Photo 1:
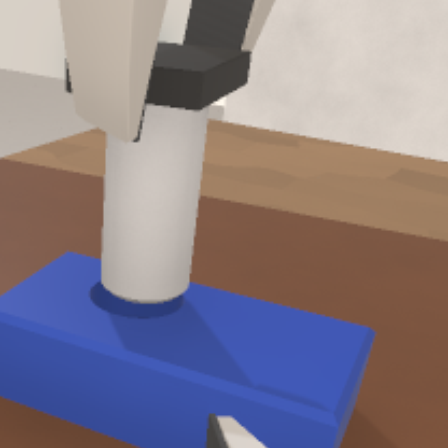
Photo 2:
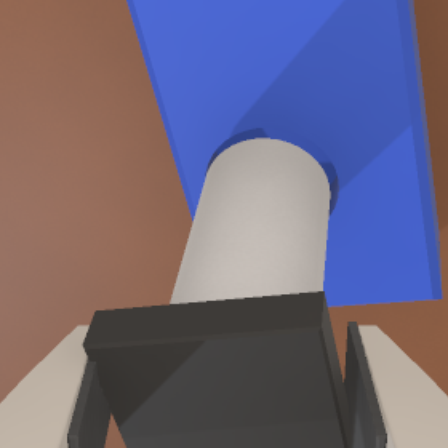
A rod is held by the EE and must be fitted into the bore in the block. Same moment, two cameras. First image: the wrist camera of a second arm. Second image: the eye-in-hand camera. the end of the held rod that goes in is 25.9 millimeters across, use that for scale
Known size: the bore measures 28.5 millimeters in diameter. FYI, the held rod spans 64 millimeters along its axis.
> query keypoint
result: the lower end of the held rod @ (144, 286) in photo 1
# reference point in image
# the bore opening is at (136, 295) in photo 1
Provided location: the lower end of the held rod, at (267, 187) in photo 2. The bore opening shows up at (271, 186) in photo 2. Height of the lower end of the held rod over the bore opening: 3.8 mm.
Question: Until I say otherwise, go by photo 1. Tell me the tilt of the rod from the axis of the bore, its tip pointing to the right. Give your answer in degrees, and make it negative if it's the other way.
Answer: 1
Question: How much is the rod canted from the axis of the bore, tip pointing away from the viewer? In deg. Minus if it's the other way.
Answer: 1
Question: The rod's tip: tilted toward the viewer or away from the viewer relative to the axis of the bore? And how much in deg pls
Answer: Away, 1°
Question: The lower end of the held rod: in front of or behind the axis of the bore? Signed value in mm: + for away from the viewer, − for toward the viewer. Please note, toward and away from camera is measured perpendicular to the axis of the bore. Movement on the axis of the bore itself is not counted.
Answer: -1.0
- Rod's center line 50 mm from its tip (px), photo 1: (157, 112)
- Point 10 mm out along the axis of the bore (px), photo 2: (265, 213)
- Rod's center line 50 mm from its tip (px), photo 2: (237, 356)
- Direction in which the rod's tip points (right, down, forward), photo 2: [0.14, -0.59, 0.79]
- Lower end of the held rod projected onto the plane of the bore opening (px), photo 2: (270, 177)
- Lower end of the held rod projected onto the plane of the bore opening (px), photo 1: (143, 297)
